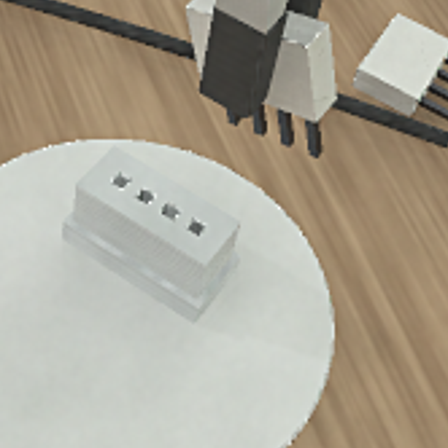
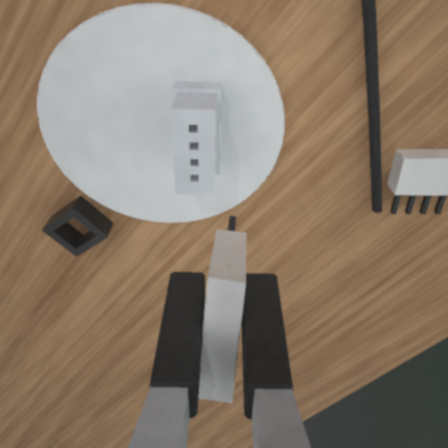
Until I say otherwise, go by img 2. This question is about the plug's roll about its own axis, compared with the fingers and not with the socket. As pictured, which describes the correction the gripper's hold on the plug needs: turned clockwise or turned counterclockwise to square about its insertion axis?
It needs to be turned counterclockwise.
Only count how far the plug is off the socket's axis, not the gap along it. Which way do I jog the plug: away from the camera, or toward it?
toward
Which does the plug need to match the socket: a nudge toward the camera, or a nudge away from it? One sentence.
It needs a nudge toward the camera.
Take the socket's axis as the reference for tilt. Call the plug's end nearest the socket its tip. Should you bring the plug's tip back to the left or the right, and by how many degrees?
The left, 5°
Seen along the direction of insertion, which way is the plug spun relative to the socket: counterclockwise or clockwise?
It's spun clockwise.
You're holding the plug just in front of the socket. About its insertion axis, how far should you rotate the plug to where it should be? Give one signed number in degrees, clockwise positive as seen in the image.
-4°
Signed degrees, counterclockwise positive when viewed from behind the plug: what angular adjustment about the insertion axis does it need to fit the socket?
+4
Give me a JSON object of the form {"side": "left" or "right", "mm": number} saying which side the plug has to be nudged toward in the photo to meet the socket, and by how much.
{"side": "left", "mm": 16}
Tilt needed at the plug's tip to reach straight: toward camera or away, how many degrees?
Toward, 17°
